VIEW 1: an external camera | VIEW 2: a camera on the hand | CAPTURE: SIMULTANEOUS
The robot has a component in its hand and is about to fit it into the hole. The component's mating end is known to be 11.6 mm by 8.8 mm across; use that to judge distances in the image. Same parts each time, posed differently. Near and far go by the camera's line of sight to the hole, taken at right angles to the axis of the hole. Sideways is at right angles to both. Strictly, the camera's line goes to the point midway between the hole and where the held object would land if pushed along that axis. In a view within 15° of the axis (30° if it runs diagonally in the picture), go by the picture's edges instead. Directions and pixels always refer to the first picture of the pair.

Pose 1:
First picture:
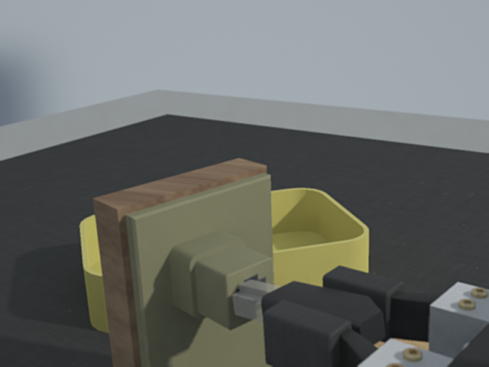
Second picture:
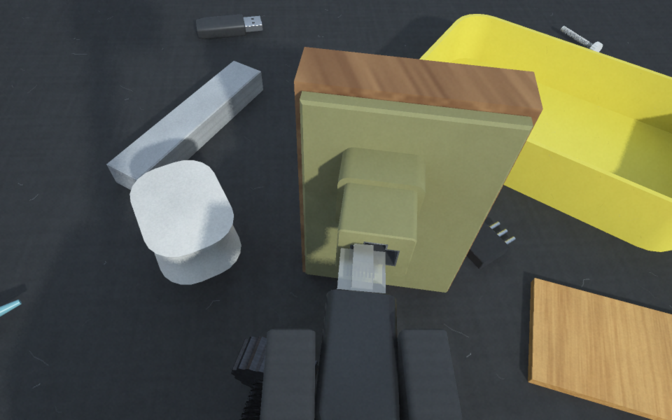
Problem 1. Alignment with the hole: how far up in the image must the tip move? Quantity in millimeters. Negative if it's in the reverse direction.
2
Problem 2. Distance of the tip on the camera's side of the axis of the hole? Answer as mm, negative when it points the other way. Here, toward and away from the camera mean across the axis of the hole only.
2
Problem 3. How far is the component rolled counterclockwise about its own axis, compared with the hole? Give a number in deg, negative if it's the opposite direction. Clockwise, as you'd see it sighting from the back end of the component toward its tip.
0
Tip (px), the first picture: (246, 298)
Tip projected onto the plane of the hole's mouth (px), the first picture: (244, 297)
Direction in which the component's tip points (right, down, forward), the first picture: [-0.67, -0.06, 0.74]

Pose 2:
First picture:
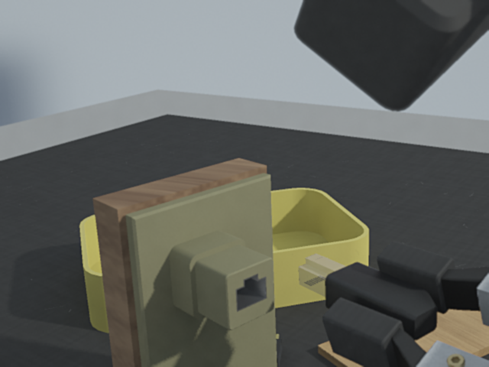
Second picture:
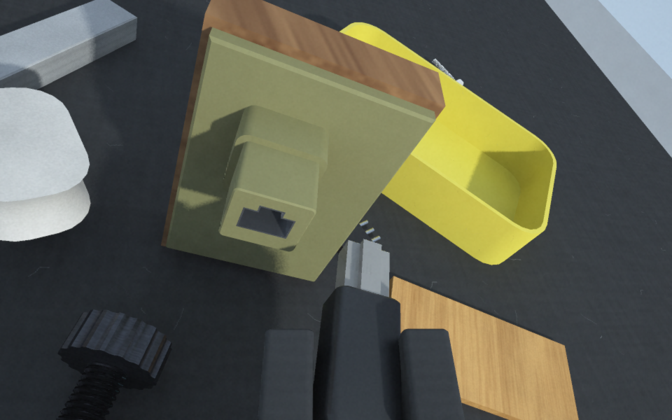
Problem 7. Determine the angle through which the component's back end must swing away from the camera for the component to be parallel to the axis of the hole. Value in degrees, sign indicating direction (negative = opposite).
3
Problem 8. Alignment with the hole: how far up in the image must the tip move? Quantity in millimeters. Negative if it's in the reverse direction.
-15
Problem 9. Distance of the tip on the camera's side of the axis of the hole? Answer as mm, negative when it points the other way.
-22
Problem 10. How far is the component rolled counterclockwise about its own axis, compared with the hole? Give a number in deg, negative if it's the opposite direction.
1
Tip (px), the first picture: (310, 270)
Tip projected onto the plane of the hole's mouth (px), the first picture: (309, 269)
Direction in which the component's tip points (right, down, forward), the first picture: [-0.60, -0.22, 0.77]

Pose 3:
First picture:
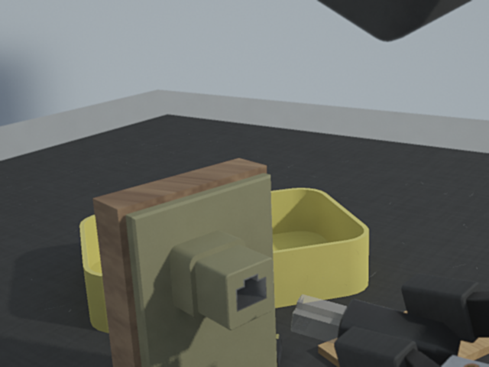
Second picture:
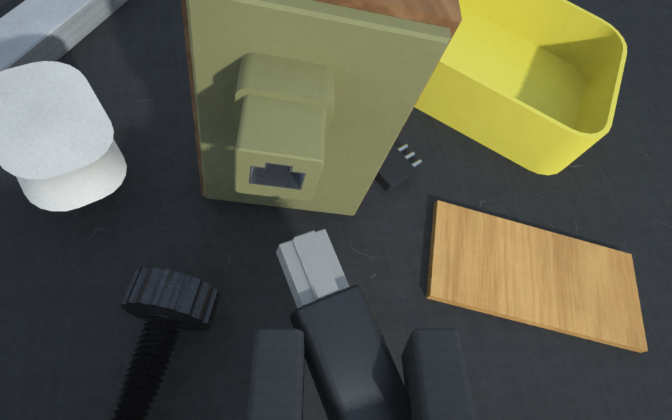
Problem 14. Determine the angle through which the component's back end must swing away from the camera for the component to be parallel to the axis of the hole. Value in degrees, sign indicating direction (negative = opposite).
-26
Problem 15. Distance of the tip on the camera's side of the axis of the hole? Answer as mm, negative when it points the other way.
-8
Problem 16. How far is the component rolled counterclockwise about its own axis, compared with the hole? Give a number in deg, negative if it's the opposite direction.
0
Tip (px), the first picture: (297, 312)
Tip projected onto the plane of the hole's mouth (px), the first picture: (268, 298)
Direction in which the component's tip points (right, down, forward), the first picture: [-0.92, -0.20, 0.34]

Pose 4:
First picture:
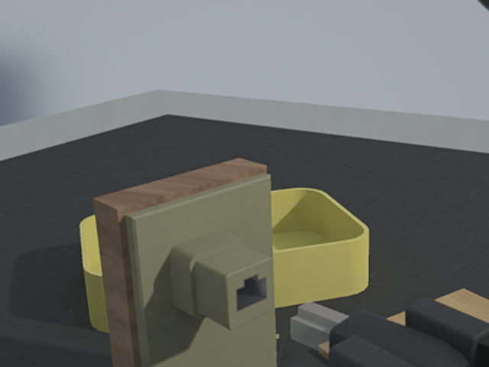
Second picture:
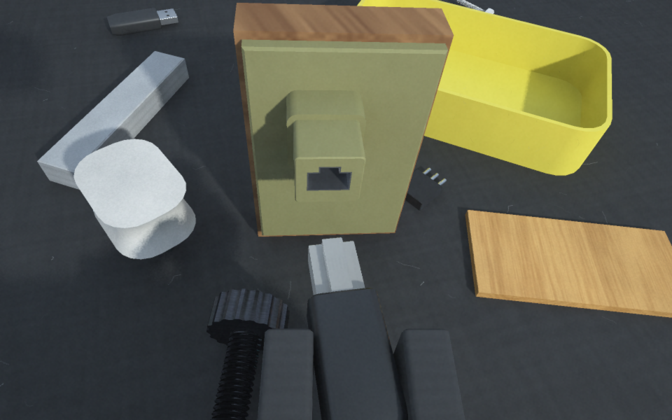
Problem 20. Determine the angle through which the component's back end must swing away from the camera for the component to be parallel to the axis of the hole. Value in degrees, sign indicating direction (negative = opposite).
-4
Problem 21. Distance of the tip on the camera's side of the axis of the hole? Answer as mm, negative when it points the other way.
1
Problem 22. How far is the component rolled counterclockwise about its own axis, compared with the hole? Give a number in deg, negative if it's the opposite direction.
-1
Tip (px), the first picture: (302, 320)
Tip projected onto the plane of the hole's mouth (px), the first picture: (248, 293)
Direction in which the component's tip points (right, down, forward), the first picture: [-0.72, -0.19, 0.67]

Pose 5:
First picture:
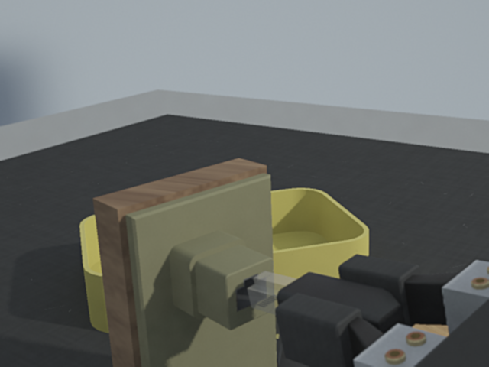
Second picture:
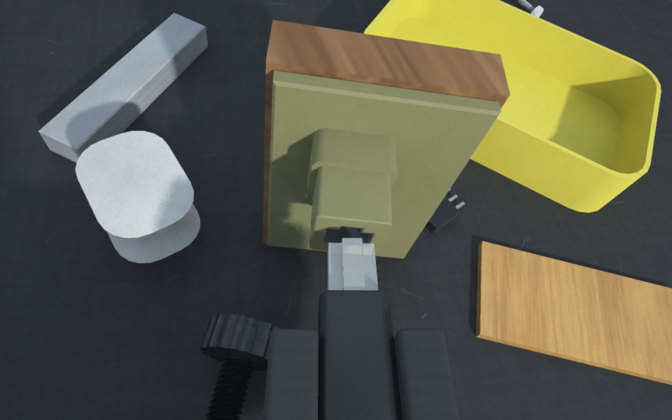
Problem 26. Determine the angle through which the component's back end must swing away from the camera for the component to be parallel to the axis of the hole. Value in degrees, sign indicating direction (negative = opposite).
3
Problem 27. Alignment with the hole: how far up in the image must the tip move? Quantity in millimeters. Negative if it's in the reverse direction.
-3
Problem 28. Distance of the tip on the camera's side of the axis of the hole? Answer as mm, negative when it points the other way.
2
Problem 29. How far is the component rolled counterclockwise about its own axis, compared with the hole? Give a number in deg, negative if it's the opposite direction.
6
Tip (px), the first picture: (262, 290)
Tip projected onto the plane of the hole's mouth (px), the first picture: (251, 284)
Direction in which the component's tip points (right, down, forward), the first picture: [-0.66, -0.07, 0.74]

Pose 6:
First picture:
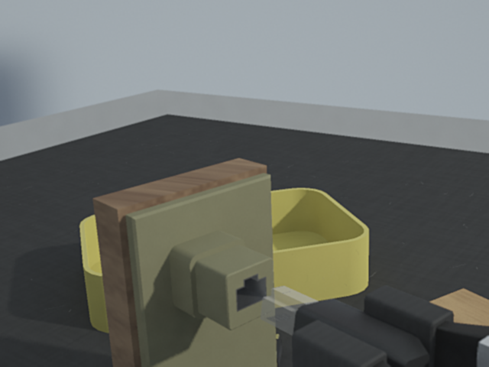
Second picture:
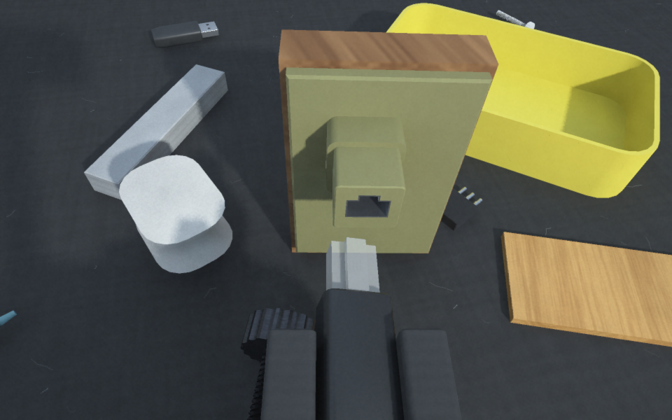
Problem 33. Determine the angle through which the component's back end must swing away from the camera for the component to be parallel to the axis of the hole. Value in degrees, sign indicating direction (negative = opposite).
0
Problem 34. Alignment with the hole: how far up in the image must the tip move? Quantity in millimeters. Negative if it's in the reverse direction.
0
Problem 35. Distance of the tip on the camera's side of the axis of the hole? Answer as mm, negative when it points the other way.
8
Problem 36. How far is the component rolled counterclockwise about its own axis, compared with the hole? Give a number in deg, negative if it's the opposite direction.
-11
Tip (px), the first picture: (275, 304)
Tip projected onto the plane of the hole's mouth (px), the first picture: (236, 285)
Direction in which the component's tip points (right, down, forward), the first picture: [-0.65, -0.21, 0.73]
